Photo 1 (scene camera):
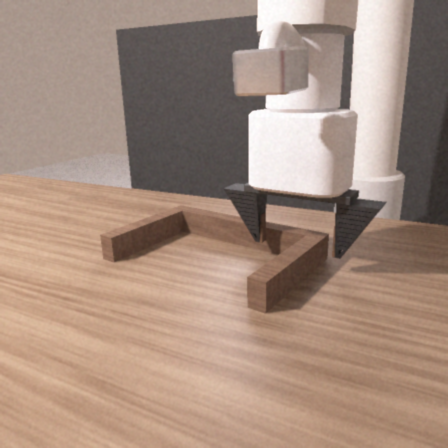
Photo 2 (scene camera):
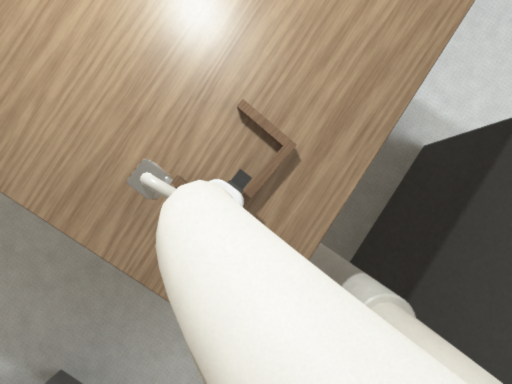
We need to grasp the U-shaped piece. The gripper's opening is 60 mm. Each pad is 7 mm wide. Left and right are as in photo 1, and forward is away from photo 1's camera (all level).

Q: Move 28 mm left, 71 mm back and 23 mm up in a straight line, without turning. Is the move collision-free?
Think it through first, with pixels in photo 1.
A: Path of the gripper's tip: (297, 248) to (273, 258)
Height above the table: 14 mm to 37 mm
Nothing is in the way.
Answer: Yes
